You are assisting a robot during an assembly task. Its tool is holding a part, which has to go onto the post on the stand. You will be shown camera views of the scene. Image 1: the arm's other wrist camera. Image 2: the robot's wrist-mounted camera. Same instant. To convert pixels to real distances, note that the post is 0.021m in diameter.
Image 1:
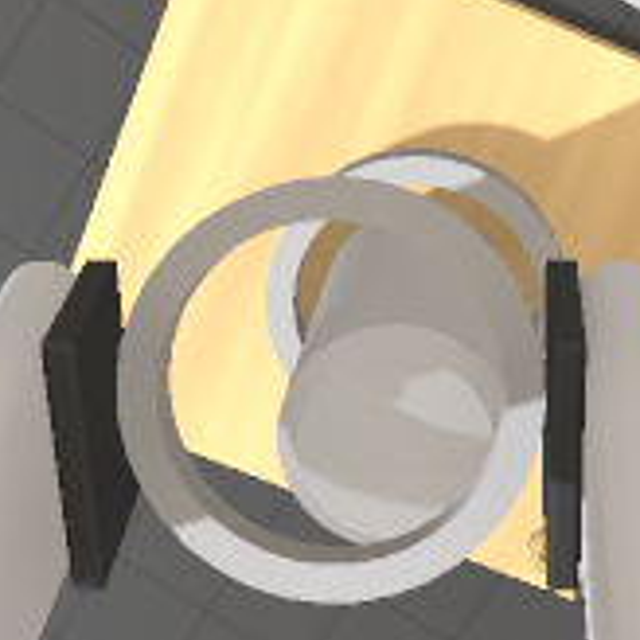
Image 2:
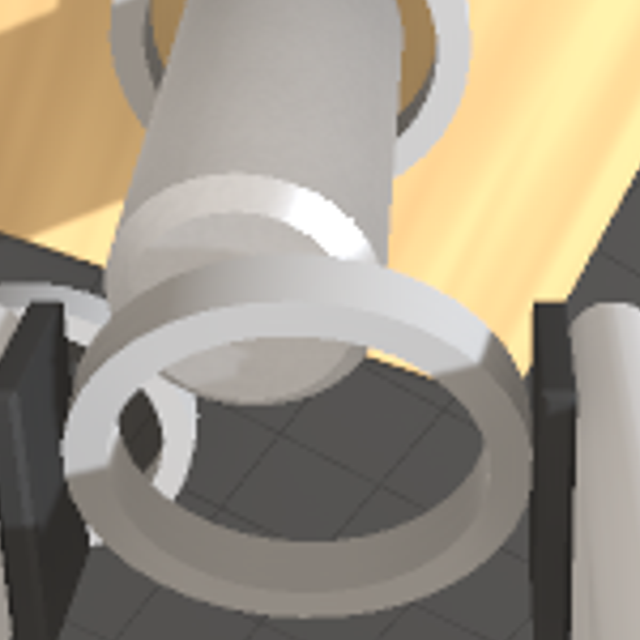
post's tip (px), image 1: (395,448)
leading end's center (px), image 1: (337,382)
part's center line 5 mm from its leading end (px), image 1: (330,394)
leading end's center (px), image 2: (303,422)
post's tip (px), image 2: (242,309)
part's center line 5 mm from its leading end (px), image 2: (299,472)
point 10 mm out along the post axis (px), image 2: (227,390)
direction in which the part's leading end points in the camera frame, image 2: [-0.02, -0.69, 0.72]
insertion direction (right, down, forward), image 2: [0.00, -0.58, 0.82]
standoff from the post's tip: 4.2 mm
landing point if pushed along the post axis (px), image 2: (307,389)
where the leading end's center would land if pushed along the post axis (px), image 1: (342,366)
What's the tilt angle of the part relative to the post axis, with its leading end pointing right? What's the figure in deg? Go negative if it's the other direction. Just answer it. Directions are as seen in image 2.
-3
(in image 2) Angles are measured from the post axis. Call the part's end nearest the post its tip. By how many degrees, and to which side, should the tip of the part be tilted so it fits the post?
3° to the right
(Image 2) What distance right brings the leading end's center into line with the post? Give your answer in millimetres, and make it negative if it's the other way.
-5.7
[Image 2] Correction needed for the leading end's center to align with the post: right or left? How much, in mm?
left, 5.7 mm
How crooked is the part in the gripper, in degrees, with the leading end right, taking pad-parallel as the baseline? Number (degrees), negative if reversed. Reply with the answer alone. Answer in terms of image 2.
-1
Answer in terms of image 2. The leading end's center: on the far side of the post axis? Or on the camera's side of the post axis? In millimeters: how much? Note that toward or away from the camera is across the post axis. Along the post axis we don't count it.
far side, 6.4 mm
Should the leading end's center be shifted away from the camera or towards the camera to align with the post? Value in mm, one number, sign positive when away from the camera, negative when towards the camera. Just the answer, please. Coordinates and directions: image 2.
-6.4
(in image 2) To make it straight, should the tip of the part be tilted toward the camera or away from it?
The tip should be tilted 8° away from the camera.
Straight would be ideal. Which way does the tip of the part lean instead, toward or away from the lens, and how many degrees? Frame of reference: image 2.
Toward the lens, 8°
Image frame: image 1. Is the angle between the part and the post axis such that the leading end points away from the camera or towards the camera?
away
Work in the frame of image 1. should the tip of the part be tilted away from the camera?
no
